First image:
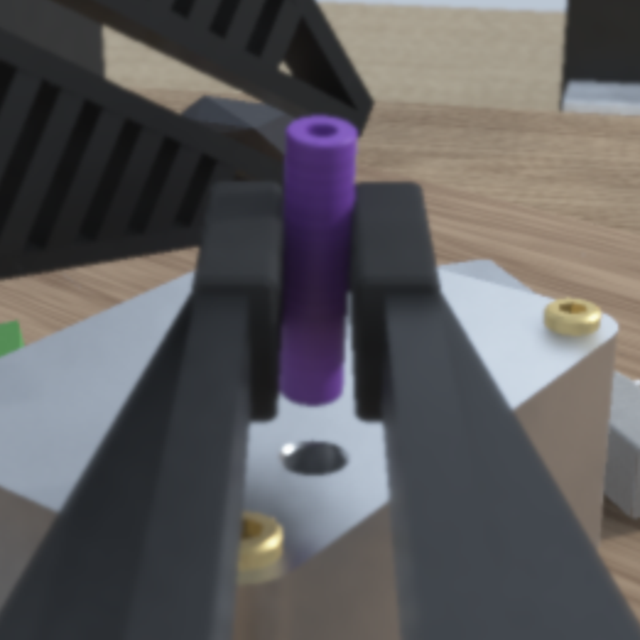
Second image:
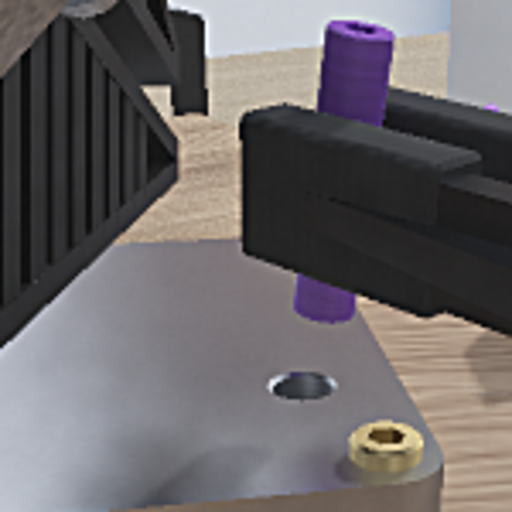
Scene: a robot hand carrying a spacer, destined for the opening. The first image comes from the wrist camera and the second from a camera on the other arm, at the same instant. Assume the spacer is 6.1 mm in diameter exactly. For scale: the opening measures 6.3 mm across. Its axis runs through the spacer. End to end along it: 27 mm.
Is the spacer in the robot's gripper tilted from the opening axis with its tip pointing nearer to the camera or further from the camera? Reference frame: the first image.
Further
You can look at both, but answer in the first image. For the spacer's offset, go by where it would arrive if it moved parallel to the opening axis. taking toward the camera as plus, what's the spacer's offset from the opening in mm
+3.3 mm
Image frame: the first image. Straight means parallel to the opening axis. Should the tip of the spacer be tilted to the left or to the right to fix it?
The tip should be tilted to the right.
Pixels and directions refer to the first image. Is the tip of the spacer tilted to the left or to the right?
The tip is tilted to the left.
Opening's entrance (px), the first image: (314,457)
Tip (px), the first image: (311,388)
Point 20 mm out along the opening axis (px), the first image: (313,270)
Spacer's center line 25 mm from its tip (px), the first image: (320,147)
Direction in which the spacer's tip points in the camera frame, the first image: [-0.03, 0.86, 0.50]
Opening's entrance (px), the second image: (302,385)
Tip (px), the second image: (323,309)
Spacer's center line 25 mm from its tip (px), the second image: (358,47)
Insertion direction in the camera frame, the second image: [-0.02, 0.86, 0.52]
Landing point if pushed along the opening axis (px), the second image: (324,395)
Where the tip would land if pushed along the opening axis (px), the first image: (311,474)
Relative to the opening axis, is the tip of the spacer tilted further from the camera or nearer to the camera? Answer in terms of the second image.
Further
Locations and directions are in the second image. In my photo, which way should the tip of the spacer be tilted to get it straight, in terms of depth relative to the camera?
Toward the camera
